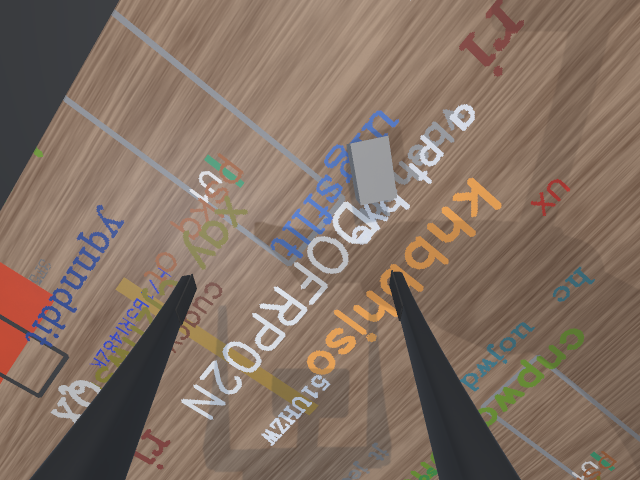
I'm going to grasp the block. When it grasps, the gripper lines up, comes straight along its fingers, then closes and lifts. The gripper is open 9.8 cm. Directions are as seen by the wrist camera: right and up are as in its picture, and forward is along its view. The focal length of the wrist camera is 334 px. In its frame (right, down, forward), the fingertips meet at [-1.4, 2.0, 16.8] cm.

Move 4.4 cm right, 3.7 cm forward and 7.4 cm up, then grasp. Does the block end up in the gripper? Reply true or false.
true

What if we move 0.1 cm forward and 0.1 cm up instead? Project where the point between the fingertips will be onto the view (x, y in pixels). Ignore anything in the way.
[292, 276]

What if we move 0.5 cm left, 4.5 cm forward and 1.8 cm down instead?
[290, 299]
